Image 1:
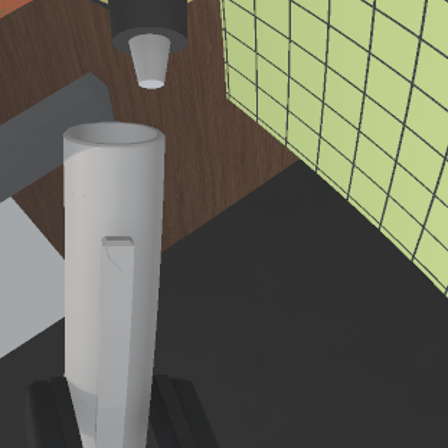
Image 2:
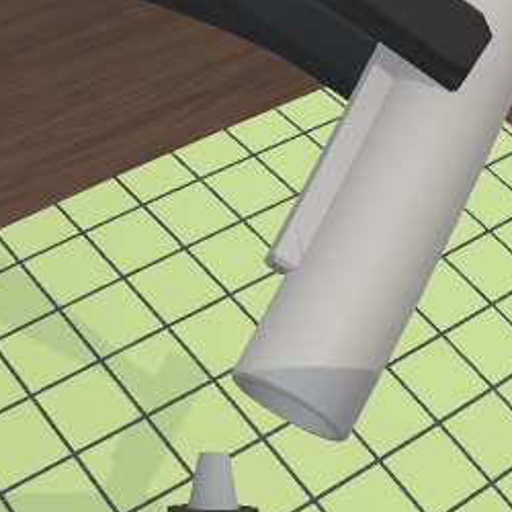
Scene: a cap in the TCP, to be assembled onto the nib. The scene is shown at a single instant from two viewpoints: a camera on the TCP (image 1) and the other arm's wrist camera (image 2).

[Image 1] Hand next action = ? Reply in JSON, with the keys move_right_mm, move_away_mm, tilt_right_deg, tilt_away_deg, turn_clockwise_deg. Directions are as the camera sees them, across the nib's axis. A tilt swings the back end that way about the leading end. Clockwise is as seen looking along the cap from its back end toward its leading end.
{"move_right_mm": 4.6, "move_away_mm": -5.7, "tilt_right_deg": 1, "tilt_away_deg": -30, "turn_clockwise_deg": 0}
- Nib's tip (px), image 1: (151, 84)
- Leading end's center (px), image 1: (114, 132)
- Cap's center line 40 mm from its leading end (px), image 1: (106, 406)
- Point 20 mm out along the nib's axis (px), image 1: (153, 255)
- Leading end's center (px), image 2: (287, 409)
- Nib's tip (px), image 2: (214, 452)
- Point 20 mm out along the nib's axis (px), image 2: (213, 244)
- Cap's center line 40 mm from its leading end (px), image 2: (458, 73)
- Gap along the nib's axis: 4 mm
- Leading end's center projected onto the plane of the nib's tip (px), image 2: (286, 454)
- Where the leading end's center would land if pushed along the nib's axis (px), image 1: (113, 100)
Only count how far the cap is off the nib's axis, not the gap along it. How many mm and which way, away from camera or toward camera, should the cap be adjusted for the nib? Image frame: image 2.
2 mm away from the camera.
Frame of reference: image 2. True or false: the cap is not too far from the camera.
True
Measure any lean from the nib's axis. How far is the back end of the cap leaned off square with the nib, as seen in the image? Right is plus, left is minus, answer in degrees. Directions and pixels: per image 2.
28.5°
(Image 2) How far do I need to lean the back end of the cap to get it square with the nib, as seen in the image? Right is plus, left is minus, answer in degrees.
-28.5°
